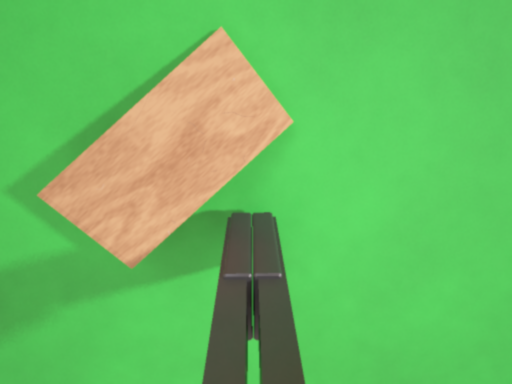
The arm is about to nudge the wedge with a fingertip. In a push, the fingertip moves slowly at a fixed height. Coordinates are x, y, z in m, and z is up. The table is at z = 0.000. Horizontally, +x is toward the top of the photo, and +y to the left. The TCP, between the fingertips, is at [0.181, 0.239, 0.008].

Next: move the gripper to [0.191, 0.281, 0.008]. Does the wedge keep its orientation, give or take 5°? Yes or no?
No

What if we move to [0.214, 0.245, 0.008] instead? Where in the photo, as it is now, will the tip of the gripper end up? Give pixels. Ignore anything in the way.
[236, 161]

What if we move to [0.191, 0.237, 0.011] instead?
[257, 222]

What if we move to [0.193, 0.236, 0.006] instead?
[260, 209]

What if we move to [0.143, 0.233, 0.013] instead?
[267, 317]
